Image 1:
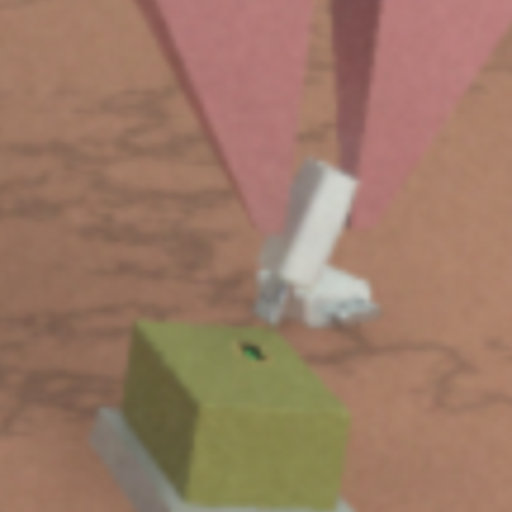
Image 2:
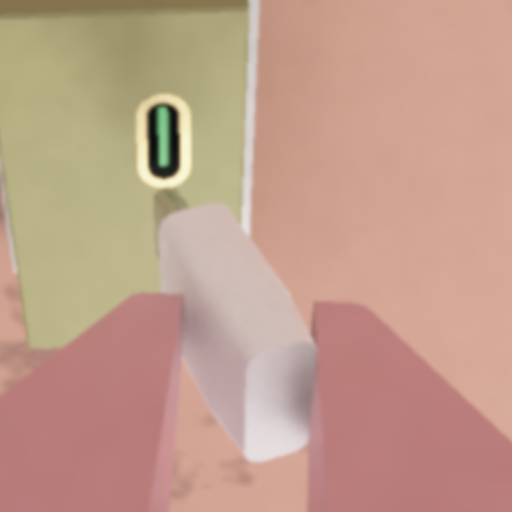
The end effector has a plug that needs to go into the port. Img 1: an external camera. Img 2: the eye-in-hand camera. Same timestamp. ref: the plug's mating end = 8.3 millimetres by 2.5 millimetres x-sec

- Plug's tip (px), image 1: (265, 319)
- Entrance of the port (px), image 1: (252, 352)
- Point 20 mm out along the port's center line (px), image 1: (270, 225)
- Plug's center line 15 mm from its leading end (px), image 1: (305, 228)
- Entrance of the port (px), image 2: (163, 142)
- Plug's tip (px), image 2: (166, 222)
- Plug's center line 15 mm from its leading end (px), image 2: (229, 322)
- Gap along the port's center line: 6.5 mm
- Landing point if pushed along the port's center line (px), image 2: (163, 178)
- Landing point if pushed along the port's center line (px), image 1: (259, 360)
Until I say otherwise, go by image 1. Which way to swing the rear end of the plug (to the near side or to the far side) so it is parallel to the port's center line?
Near side
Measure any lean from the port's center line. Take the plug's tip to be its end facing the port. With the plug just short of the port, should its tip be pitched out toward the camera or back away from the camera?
Back away from the camera
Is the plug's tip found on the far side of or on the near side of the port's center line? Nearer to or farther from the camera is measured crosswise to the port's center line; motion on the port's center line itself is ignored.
Near side
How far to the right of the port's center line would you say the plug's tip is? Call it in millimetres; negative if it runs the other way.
1.2
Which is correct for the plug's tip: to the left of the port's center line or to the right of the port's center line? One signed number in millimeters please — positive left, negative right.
-1.2
